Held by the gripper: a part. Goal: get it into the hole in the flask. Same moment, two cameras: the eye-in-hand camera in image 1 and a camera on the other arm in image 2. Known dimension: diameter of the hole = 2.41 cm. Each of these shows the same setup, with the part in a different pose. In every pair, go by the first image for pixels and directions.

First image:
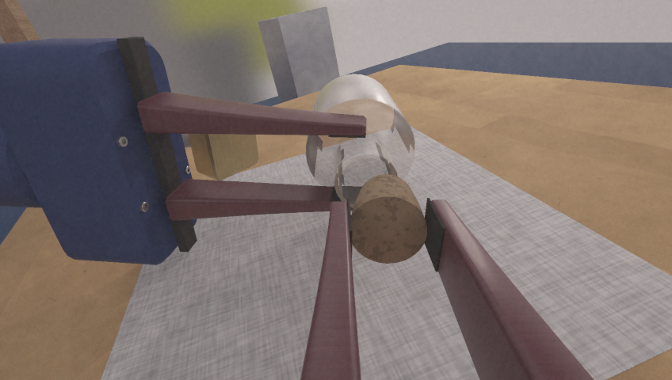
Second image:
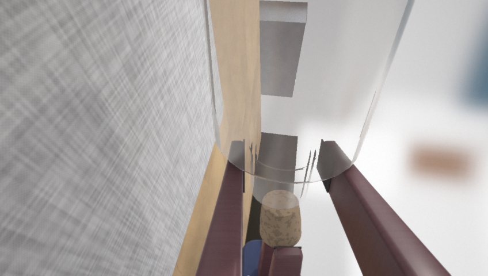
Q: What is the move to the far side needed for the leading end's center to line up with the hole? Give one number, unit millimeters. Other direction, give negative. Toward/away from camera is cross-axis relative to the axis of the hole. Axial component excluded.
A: 1.9
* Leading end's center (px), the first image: (385, 198)
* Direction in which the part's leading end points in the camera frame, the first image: [0.11, -0.41, 0.91]
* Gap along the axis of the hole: 19.3 mm

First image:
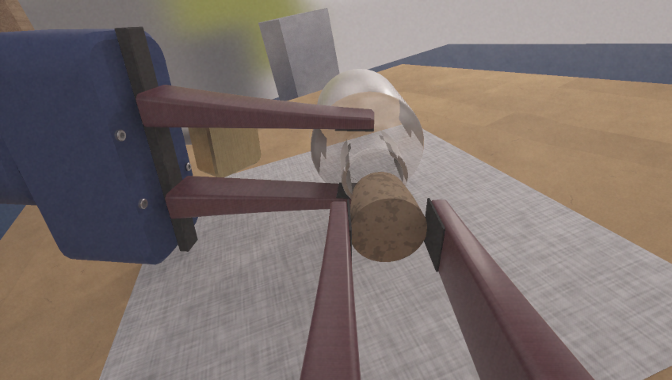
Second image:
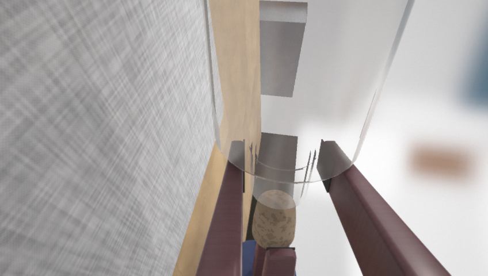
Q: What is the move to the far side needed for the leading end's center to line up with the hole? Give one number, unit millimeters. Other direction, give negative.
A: 0.0
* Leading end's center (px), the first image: (379, 195)
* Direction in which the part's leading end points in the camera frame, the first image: [-0.01, -0.46, 0.89]
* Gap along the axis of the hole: 14.3 mm

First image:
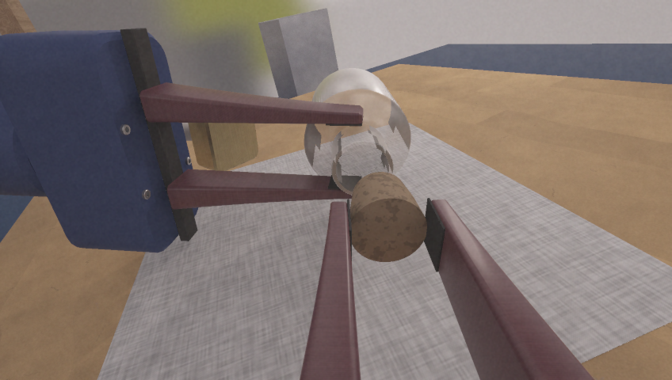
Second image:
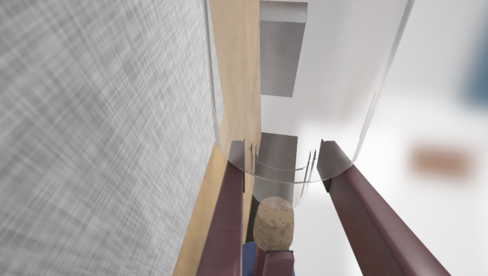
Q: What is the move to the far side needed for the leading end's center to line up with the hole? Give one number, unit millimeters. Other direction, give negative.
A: 0.0
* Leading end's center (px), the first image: (379, 195)
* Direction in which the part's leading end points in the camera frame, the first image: [-0.01, -0.46, 0.89]
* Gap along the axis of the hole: 25.3 mm

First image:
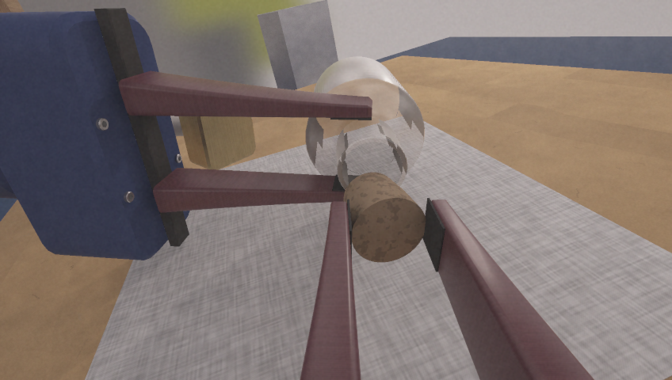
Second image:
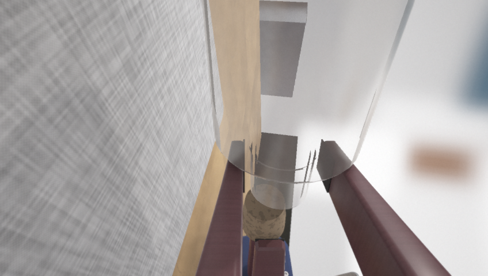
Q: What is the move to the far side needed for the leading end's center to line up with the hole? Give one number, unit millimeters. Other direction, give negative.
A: -5.9
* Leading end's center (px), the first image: (369, 196)
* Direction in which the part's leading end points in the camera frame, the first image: [-0.18, -0.45, 0.87]
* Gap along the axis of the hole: 9.3 mm
